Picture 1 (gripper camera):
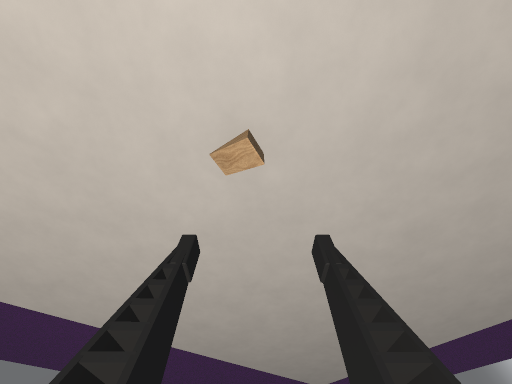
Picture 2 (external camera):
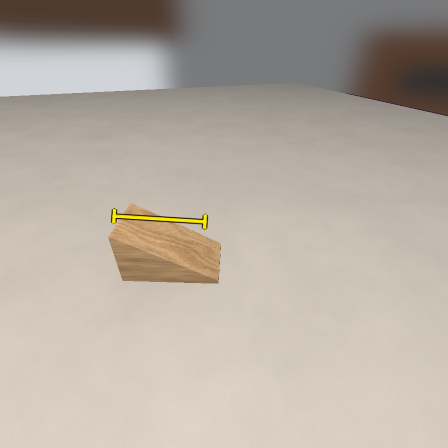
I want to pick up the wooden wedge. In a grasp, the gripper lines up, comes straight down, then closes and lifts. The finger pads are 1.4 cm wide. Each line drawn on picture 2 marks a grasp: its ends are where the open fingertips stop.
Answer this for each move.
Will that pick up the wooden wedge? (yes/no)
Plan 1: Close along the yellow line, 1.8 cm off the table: no
